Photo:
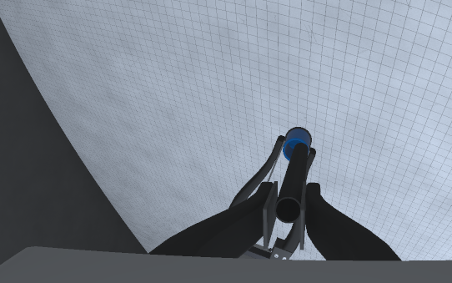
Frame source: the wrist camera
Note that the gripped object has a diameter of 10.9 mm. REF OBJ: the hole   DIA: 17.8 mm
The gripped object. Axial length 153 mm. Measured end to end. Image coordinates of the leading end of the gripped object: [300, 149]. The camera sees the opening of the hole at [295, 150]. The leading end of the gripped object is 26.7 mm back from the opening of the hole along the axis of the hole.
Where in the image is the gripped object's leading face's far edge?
[299, 156]

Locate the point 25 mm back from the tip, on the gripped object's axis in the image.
[299, 155]

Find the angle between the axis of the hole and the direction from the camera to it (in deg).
17

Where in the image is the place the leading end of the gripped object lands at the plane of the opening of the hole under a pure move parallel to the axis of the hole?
[302, 140]

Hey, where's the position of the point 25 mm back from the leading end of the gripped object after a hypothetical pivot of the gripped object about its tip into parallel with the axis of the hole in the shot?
[298, 160]

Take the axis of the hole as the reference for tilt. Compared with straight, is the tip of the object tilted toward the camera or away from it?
The tip is tilted 8° away from the camera.

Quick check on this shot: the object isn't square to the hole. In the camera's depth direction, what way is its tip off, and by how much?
Away from the camera, 8°

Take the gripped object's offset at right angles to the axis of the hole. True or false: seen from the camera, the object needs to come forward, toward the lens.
False

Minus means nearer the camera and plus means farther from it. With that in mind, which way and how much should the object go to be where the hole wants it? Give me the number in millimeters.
+9.8 mm

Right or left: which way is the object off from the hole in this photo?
It's off to the right.

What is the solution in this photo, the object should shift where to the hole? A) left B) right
A

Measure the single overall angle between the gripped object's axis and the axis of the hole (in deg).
8
